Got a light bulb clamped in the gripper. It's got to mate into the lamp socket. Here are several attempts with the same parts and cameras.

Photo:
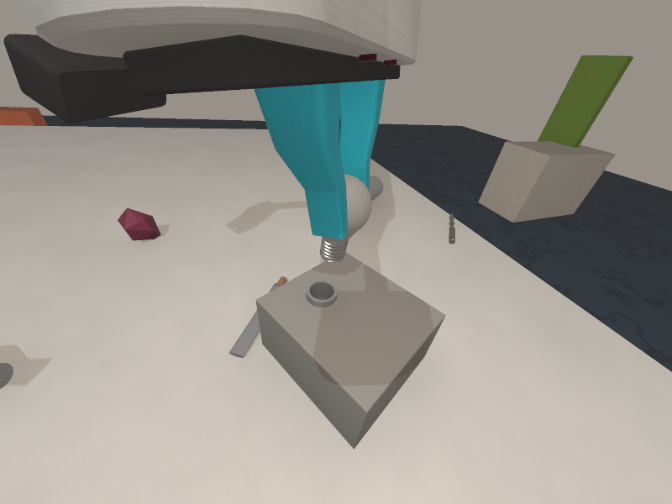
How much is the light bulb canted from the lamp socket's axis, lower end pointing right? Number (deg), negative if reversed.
-3.8
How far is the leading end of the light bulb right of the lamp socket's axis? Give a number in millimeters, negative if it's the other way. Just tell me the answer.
+4.2
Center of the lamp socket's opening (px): (321, 290)
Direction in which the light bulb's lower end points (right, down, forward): [-0.15, 0.74, 0.66]

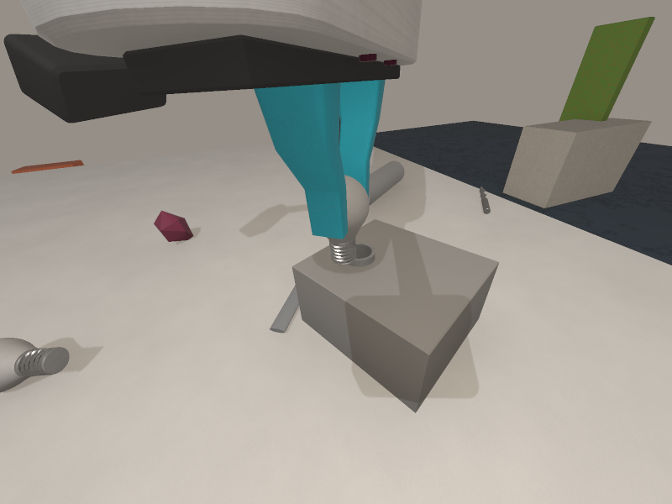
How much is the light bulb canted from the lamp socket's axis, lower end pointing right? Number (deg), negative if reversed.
+2.1
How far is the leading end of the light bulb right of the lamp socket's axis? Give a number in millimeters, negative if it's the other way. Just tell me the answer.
-8.3
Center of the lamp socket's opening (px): (358, 251)
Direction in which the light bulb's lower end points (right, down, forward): [0.09, 0.78, 0.61]

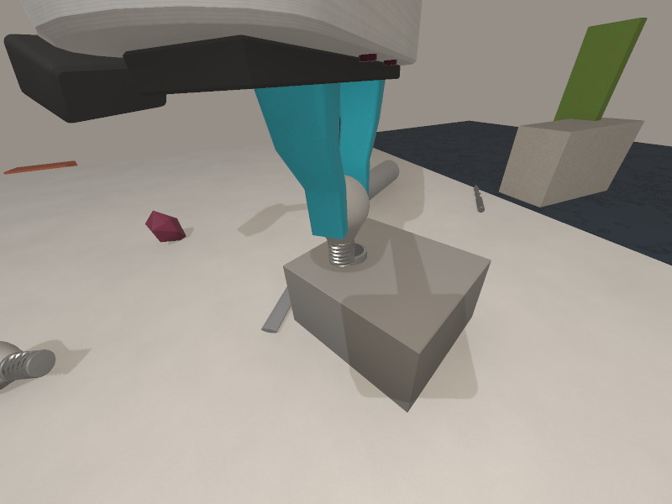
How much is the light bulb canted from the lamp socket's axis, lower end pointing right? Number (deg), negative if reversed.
0.0
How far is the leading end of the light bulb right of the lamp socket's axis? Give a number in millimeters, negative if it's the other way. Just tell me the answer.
-4.9
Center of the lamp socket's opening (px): (350, 249)
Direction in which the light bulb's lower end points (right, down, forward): [0.05, 0.83, 0.55]

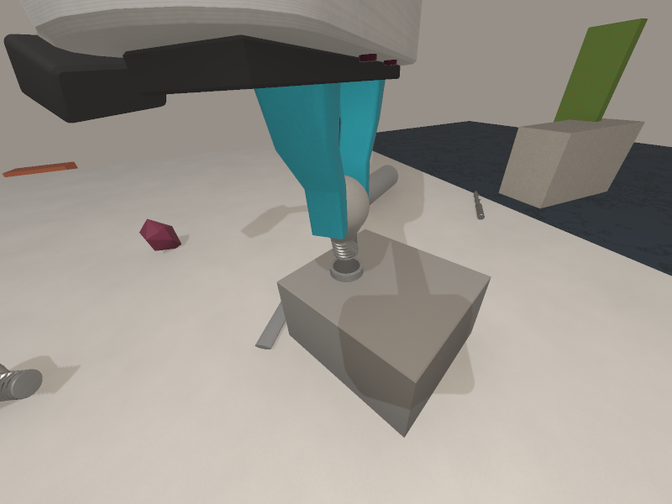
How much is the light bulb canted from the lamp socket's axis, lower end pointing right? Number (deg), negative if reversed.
+4.4
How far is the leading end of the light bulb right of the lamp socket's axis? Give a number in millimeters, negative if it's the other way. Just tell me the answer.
+0.2
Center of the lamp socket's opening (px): (346, 265)
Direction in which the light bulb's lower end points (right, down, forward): [0.13, 0.69, 0.71]

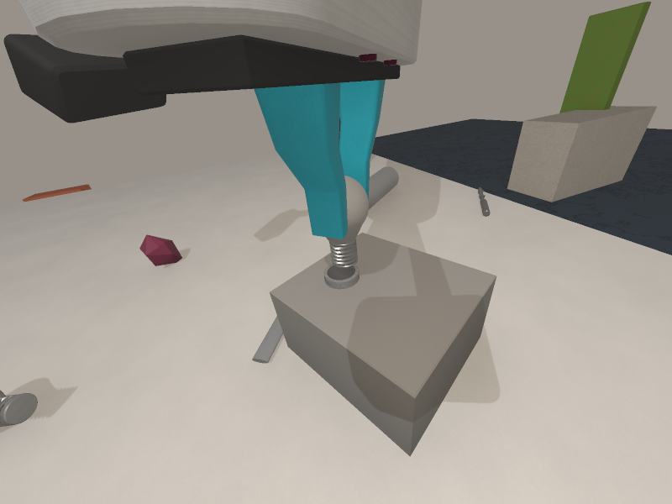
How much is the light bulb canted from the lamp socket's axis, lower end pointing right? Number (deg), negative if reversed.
0.0
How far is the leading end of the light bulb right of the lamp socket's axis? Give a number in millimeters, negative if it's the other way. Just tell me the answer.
+2.8
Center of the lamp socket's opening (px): (341, 271)
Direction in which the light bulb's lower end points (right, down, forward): [0.12, 0.84, 0.53]

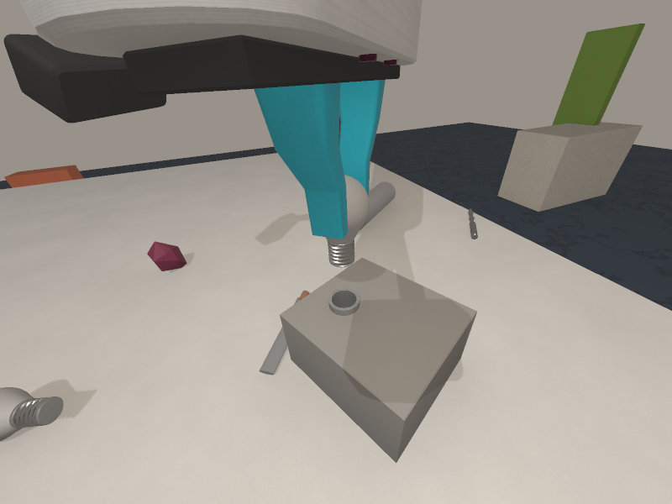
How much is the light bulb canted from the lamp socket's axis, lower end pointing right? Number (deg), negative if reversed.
0.0
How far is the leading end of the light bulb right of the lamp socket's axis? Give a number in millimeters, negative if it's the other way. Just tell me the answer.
0.0
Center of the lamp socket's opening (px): (344, 298)
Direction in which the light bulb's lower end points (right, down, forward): [0.05, 0.83, 0.55]

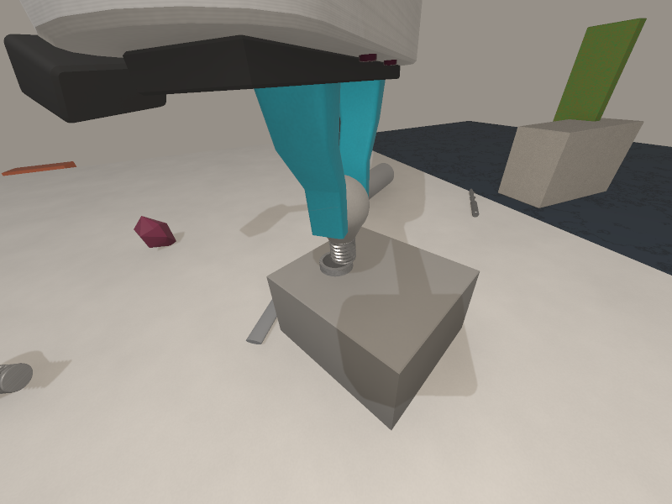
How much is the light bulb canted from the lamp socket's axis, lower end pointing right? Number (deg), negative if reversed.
+1.9
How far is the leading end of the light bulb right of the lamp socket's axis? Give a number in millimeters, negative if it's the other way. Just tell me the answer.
+4.2
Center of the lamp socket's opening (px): (336, 259)
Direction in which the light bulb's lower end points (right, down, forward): [0.08, 0.78, 0.62]

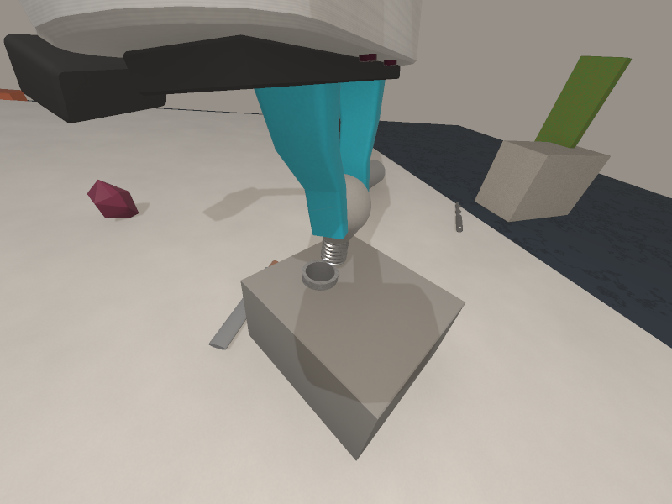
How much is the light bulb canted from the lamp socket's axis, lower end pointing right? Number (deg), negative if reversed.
-0.3
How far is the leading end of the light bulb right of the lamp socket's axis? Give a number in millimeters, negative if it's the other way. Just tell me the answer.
+6.0
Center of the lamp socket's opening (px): (320, 271)
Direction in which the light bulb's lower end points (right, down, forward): [-0.12, 0.80, 0.59]
